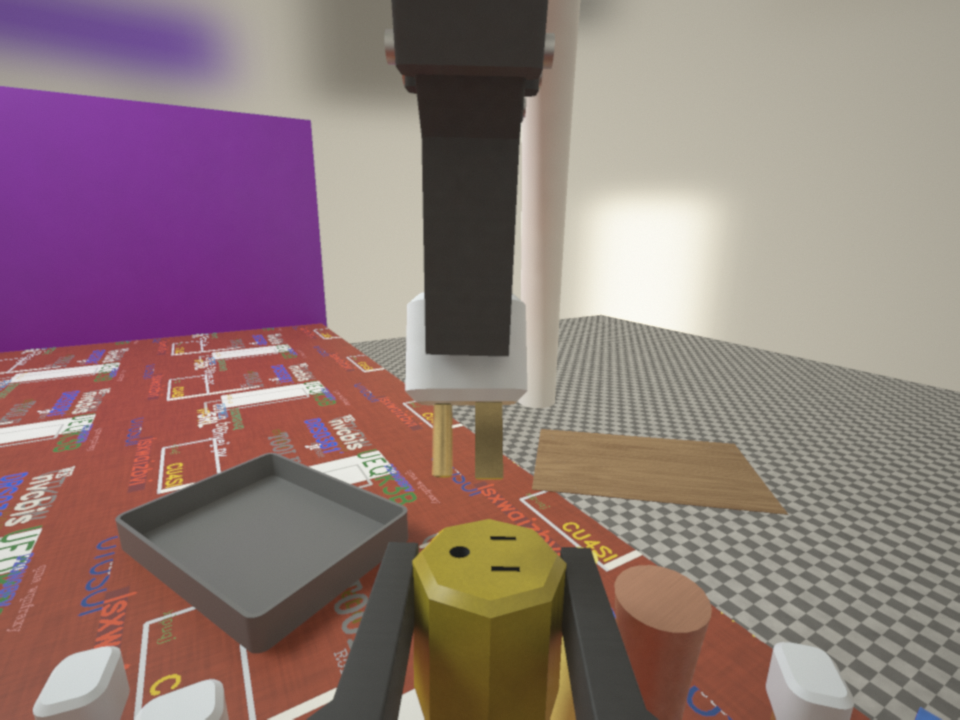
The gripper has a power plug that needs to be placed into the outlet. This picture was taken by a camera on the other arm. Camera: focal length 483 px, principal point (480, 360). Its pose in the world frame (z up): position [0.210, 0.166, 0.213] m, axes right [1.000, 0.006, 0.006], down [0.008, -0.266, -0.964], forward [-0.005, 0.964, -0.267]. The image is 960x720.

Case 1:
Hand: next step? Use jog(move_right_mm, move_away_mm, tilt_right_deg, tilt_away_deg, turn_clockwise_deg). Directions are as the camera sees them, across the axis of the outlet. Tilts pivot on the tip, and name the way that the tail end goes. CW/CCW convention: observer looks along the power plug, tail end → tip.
jog(4.3, 0.6, 1, -20, 0)
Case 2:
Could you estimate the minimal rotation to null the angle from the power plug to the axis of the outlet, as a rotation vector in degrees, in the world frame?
[20, 1, 0]
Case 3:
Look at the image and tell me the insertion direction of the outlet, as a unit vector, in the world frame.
[-0.01, -0.07, -1.00]
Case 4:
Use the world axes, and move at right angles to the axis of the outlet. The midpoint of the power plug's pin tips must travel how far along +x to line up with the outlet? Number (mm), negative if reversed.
4.3
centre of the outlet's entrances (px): (483, 552)
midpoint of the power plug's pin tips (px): (467, 476)
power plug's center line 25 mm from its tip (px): (467, 371)
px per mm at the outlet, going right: 4.1
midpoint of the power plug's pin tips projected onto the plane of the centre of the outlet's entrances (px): (466, 553)
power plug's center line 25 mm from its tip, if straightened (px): (468, 373)
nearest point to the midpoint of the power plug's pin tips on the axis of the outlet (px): (485, 475)
